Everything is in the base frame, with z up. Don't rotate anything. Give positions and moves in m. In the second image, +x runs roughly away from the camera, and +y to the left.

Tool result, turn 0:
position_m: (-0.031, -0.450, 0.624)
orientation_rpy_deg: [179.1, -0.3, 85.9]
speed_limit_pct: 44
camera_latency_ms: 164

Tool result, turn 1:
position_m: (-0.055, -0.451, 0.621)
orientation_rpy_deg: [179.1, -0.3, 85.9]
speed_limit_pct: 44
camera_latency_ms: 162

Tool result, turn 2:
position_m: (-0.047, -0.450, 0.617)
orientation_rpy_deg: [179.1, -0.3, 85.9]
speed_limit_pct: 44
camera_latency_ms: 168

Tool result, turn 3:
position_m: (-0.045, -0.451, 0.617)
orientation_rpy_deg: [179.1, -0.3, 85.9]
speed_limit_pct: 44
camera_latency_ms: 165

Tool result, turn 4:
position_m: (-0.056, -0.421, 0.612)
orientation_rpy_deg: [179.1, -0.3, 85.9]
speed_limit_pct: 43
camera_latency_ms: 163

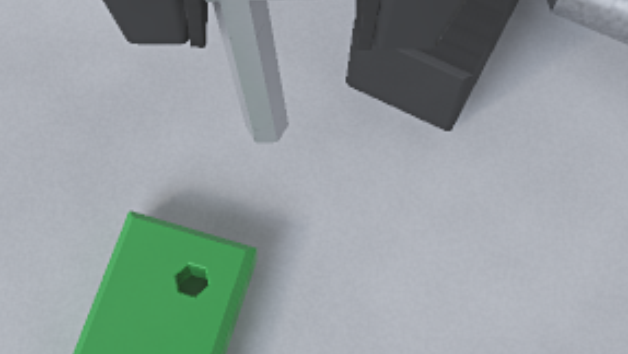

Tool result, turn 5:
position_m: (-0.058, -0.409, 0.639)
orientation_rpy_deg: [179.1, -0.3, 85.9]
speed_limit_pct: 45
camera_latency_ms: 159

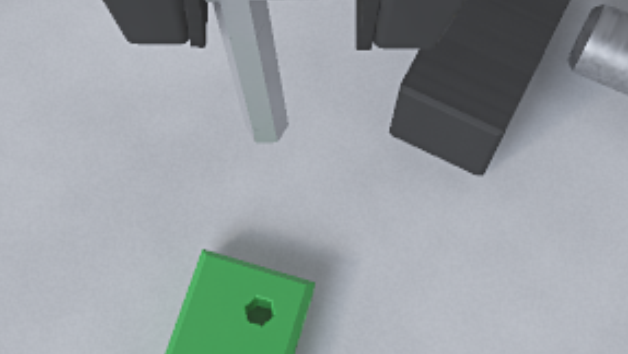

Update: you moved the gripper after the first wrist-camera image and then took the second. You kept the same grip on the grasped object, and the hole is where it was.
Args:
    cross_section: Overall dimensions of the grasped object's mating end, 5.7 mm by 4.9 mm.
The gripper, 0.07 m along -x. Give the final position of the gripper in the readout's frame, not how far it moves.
(-0.128, -0.409, 0.639)
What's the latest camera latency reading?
159 ms
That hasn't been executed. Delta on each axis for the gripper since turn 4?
(-0.002, 0.012, 0.027)
